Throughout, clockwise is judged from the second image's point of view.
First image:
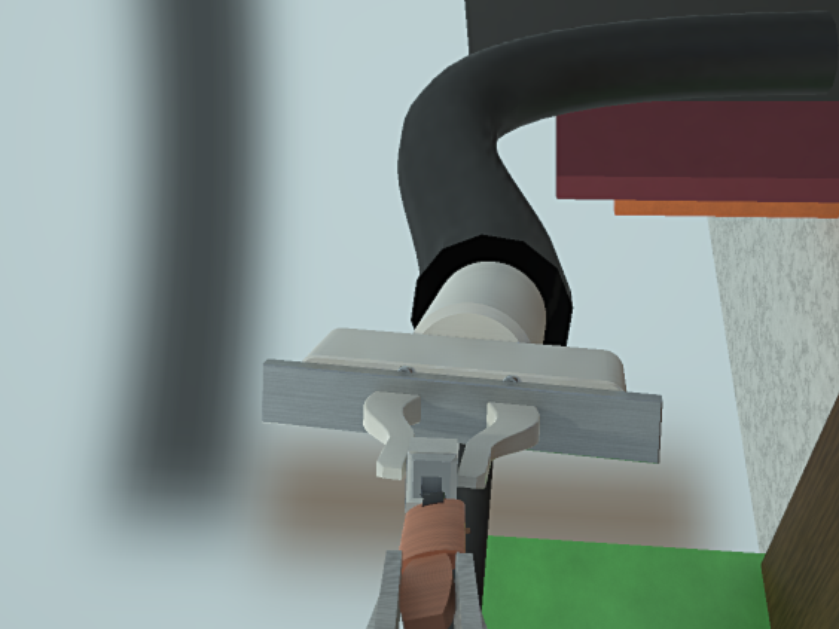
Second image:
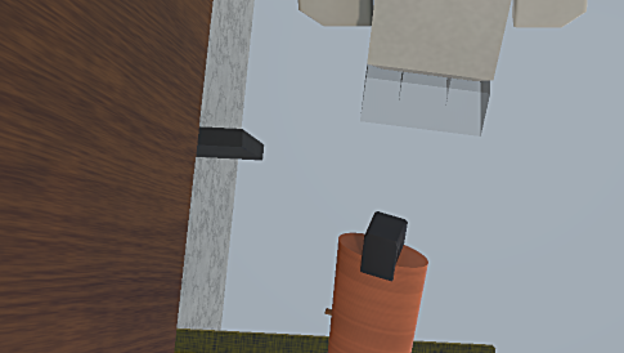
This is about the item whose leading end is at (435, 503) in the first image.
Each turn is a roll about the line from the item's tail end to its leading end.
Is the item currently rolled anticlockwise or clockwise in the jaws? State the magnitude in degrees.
13° clockwise
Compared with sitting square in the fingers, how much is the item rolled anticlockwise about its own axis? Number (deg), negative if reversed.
-13
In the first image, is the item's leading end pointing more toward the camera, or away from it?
Away
